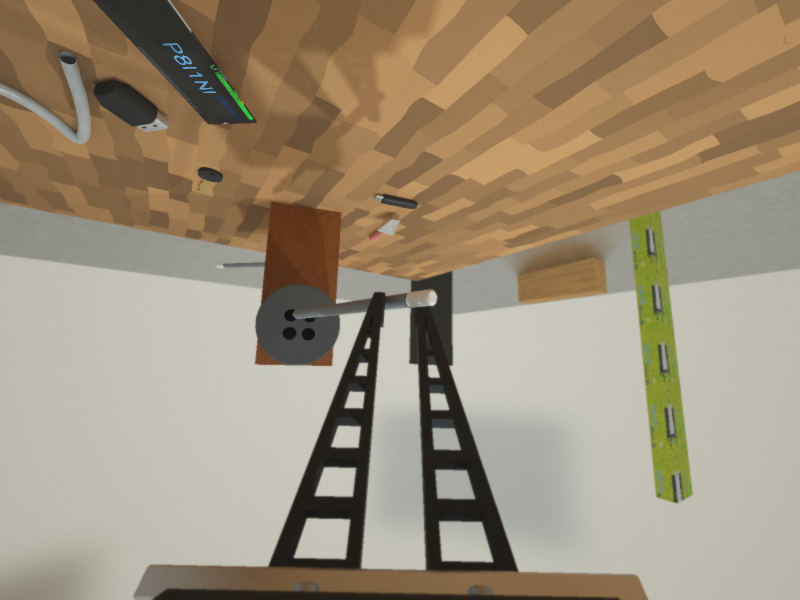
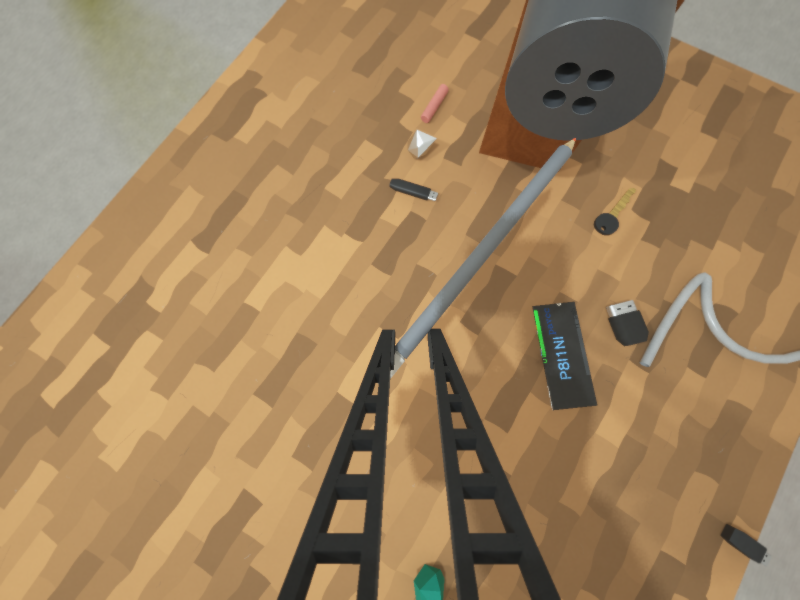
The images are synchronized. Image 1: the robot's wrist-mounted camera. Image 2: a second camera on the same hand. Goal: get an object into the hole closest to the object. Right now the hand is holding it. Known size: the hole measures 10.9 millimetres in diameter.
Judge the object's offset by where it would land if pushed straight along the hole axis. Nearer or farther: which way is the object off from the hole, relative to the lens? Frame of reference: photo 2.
Nearer
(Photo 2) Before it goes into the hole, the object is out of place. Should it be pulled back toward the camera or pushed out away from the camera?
Pushed out
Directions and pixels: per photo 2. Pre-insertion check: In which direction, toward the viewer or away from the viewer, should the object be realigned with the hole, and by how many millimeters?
Away from the viewer, 3 mm
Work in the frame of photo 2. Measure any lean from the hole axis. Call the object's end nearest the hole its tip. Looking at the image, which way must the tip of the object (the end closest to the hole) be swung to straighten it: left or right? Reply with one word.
left
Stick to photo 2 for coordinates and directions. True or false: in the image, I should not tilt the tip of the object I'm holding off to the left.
False
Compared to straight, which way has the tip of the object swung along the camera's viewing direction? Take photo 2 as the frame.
Away from the camera
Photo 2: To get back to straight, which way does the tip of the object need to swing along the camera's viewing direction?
Toward the camera
